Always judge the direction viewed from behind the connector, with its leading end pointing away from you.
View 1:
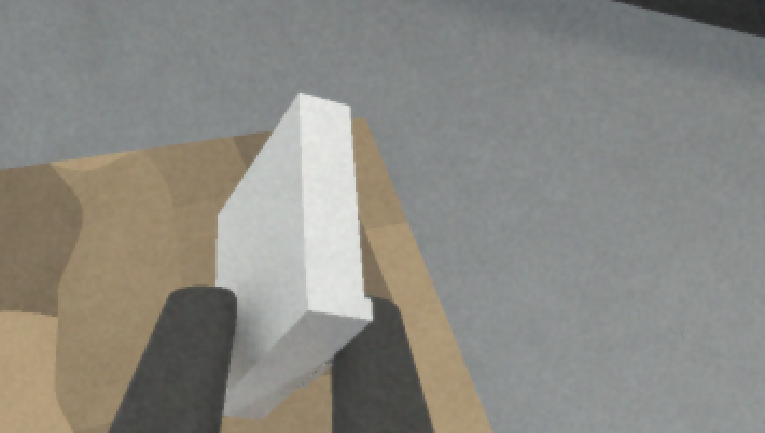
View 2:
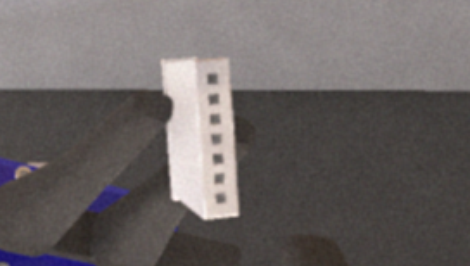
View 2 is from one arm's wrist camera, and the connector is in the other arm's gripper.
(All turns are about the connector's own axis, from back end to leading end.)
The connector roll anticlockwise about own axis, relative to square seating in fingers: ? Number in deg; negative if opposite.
-21
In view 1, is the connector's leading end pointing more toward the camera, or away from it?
away
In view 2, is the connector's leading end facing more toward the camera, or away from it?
toward
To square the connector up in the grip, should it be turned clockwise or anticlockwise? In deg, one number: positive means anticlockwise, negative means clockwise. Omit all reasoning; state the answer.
21
